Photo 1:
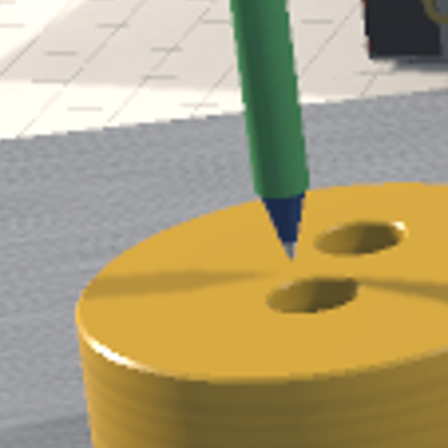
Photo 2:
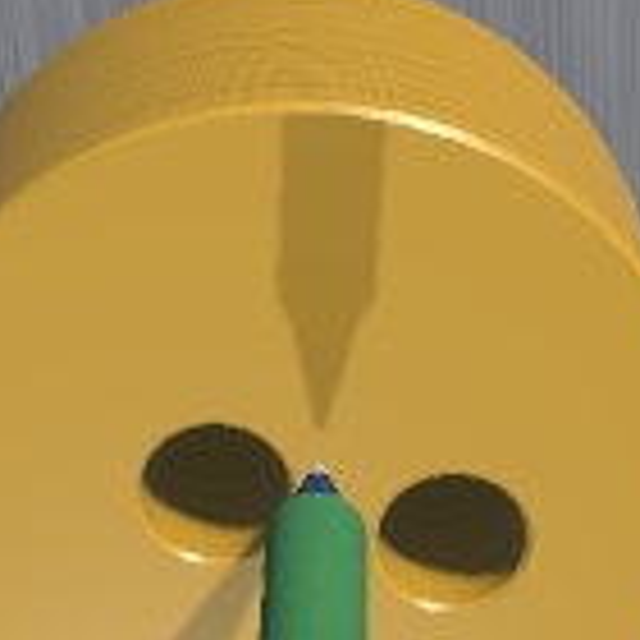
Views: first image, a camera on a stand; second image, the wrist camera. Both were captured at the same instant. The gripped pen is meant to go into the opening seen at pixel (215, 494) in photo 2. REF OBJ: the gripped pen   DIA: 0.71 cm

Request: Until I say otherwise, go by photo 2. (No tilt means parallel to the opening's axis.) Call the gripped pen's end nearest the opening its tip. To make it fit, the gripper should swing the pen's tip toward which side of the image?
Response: Left

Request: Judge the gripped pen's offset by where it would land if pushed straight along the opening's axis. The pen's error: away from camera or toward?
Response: Toward the camera.

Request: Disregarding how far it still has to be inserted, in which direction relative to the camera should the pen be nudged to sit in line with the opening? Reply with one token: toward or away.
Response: away

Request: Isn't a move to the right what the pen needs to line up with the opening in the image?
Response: No
